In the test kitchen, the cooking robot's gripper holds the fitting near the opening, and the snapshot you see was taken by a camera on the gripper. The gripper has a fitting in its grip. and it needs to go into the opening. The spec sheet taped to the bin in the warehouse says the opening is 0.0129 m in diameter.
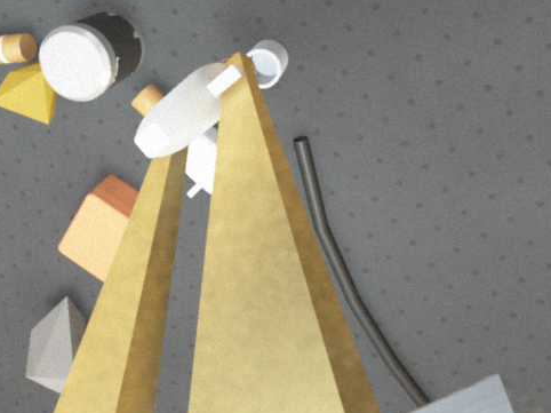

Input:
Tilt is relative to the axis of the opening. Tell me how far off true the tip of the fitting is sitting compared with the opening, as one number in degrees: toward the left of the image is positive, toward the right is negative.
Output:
-4°
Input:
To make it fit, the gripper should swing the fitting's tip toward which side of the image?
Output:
Left
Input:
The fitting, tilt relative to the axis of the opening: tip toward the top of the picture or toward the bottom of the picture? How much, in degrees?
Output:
0°
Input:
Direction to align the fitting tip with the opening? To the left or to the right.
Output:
right
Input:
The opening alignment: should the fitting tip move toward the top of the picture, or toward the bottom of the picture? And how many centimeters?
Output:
down, 0.29 cm
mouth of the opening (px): (260, 69)
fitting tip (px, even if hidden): (240, 69)
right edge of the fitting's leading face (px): (255, 70)
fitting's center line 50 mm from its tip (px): (182, 115)
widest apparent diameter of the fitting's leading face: 32 px
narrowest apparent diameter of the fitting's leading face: 29 px
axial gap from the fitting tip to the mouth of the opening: 1.17 cm
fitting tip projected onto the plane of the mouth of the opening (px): (248, 60)
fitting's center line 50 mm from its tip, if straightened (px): (195, 117)
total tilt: 4°
